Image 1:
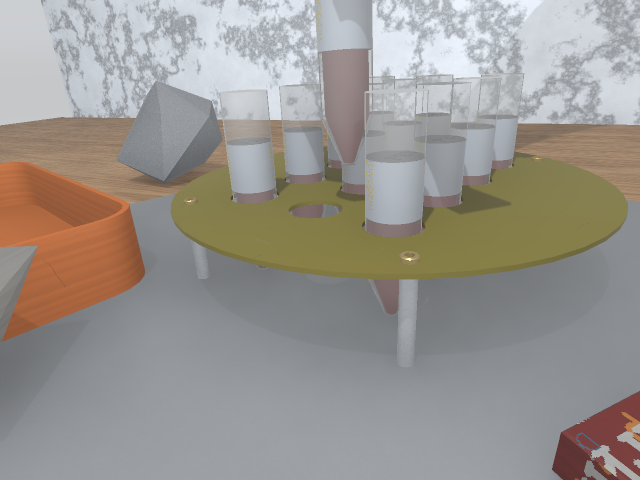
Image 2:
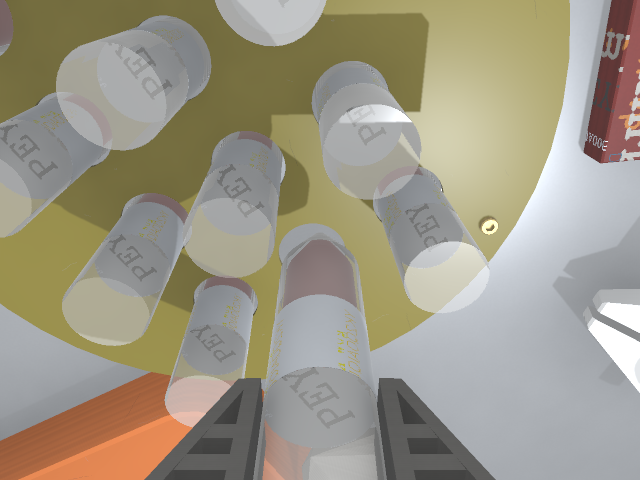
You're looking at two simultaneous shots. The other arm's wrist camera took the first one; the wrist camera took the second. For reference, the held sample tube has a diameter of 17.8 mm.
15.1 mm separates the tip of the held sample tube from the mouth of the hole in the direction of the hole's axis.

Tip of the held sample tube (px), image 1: (349, 164)
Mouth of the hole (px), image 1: (315, 208)
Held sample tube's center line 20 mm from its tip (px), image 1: (346, 105)
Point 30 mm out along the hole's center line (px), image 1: (310, 123)
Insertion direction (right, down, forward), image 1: [0.05, 0.92, 0.39]
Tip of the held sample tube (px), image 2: (320, 240)
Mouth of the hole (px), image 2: (312, 253)
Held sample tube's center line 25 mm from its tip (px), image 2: (320, 297)
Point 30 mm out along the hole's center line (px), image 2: (315, 316)
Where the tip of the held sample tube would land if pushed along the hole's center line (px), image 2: (318, 214)
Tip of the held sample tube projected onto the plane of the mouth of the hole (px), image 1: (349, 204)
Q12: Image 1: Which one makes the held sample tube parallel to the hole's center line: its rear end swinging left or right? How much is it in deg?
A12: 1° right
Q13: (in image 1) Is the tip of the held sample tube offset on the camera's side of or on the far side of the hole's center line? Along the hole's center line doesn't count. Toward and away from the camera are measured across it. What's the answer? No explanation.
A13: Far side
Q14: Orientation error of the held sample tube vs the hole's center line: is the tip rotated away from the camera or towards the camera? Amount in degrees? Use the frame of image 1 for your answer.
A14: 2° towards
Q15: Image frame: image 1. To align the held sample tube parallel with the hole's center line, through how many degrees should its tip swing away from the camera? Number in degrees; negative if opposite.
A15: 2
